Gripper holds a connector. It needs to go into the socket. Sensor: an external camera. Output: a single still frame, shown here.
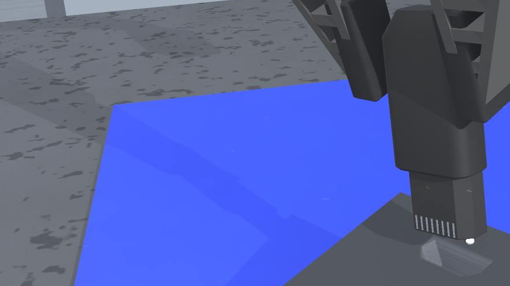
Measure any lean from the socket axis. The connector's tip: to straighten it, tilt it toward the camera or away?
Away, by 16°.
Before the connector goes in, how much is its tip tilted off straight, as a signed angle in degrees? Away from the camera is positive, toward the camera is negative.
-16°
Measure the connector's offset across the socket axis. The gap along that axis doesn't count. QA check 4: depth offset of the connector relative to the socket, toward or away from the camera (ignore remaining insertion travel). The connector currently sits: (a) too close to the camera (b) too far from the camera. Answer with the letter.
b
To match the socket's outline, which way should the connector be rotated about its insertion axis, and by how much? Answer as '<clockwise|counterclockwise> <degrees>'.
clockwise 5
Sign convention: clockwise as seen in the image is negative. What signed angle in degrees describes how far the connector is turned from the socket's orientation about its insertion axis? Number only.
5
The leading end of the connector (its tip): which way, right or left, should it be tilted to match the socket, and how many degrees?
Right, 10°
